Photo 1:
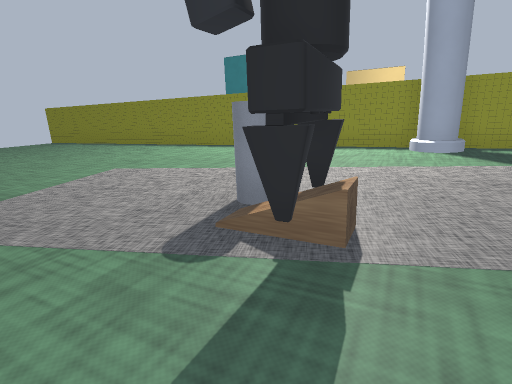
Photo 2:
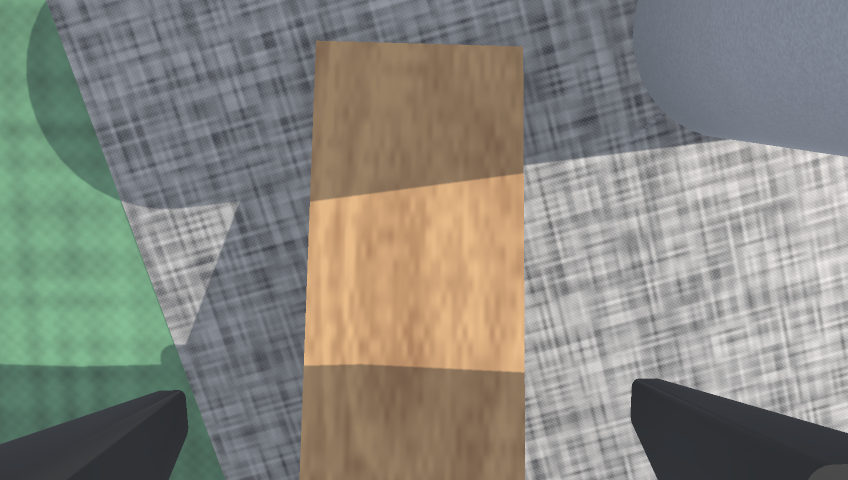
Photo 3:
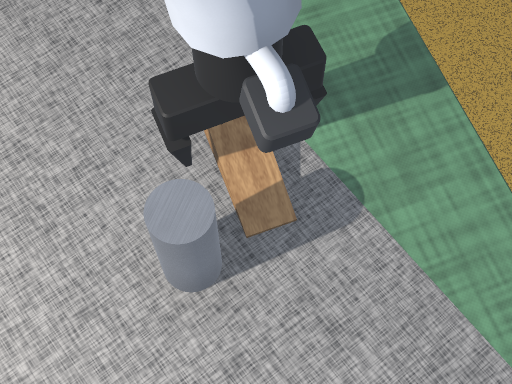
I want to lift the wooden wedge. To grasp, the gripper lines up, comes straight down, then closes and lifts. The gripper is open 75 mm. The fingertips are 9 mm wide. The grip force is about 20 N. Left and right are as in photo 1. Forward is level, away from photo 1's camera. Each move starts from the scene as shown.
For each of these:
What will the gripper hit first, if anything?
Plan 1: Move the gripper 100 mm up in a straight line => Nothing
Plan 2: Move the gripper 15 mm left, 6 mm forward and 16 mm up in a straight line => Nothing
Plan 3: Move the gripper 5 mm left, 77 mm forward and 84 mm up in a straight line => Nothing
